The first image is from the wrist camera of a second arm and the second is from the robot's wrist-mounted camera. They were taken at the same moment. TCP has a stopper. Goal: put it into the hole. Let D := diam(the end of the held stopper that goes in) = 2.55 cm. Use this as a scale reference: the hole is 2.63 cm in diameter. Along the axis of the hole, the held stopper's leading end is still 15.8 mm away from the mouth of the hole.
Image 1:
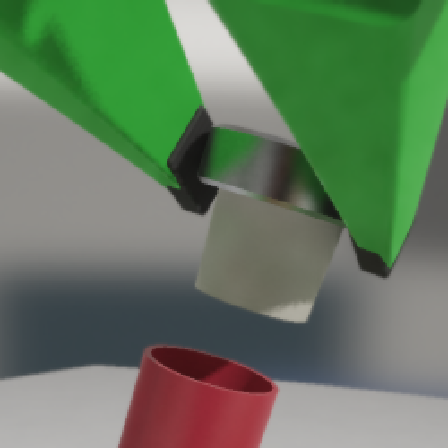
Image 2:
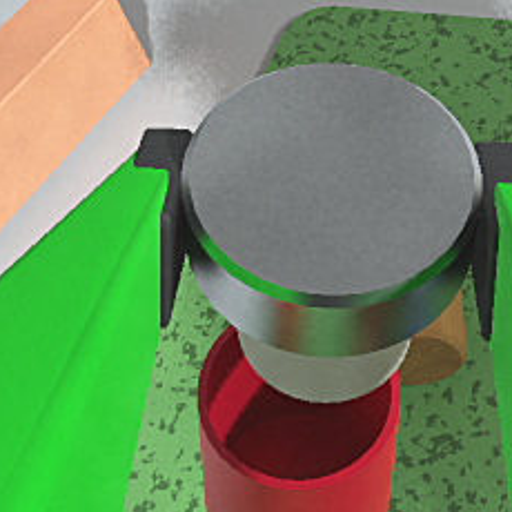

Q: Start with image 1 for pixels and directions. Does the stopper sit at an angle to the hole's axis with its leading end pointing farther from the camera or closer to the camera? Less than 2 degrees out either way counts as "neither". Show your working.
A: If it were straight, the stopper would be seen about 83° from end-on
It's seen about 82° from end-on
Its back end leans 83 - 82 = 1° closer to the camera, so its leading end points farther from the camera
=> neither

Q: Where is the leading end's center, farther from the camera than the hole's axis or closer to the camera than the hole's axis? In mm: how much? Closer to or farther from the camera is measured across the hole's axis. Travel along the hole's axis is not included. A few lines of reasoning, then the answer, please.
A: Image 1: leading end at (251, 301), hole at (212, 369)
Image 2: leading end at (324, 319), hole at (299, 388)
Let g be the gap along the axis, d the offset away from image 1's camera, and s the offset to the right in image 1
s ≈ 3.5 mm
In image 1 it looks 15.3 mm out along the axis: 0.98 g + 0.22 d = 15.3
In image 2 it looks 8.7 mm out along the axis: 0.49 g + 0.81 d + 0.32 s = 8.7
Solving: g = 15.6 mm, d = -0.1 mm
=> 0.1 mm closer
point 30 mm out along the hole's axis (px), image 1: (255, 229)
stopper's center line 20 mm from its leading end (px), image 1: (281, 207)
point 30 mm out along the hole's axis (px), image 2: (301, 264)
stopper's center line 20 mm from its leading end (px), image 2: (329, 231)
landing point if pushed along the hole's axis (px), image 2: (322, 381)
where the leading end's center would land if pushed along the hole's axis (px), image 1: (228, 374)

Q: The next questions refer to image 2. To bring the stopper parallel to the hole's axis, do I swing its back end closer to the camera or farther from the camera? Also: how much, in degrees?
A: 1 degree farther
